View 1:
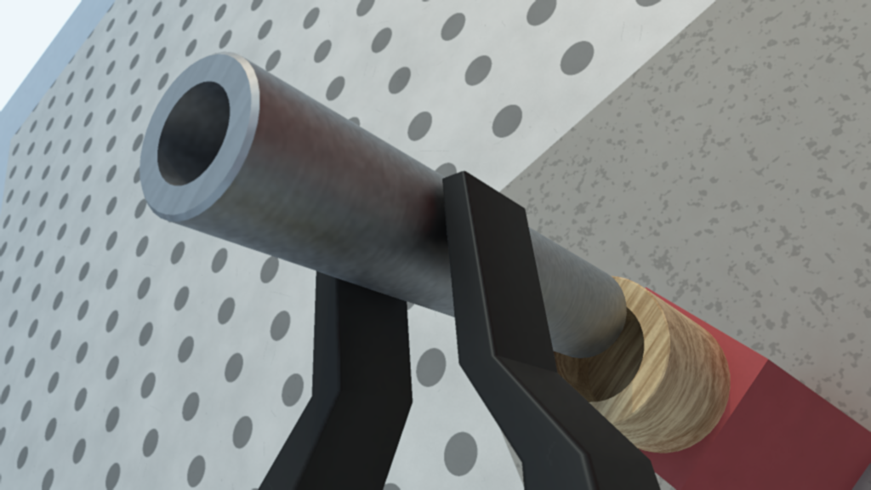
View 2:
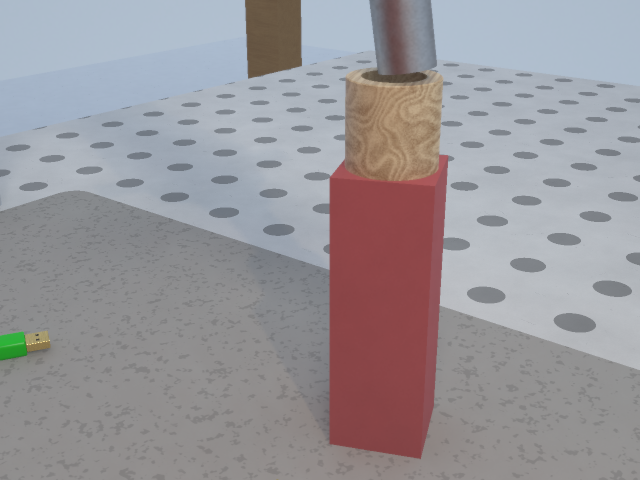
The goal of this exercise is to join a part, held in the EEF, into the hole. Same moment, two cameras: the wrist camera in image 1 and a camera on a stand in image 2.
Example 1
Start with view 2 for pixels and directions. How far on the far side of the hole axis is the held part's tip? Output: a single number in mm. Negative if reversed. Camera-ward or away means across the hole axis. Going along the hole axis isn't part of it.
-7

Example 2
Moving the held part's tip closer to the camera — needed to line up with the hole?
no

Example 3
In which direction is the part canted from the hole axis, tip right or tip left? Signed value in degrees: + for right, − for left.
8

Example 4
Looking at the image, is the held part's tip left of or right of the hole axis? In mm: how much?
right, 5 mm

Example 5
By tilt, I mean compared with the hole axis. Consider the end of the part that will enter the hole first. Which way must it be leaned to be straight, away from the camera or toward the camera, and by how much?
Away from the camera, 3°

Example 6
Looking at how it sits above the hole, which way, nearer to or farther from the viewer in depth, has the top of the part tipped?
Away from the viewer
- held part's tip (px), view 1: [582, 312]
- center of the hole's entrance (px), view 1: [595, 349]
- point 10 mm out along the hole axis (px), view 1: [573, 338]
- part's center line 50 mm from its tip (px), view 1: [471, 261]
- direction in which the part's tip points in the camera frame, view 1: [0.57, 0.26, 0.78]
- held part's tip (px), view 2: [407, 69]
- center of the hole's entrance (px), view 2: [394, 75]
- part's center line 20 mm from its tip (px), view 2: [401, 13]
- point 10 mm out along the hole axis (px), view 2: [395, 49]
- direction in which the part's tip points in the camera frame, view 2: [0.14, 0.94, 0.32]
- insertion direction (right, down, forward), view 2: [0.00, 0.92, 0.39]
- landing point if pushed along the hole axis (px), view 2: [407, 79]
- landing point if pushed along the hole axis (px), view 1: [590, 316]

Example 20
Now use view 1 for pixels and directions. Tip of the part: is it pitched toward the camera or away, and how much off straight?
Away, 8°
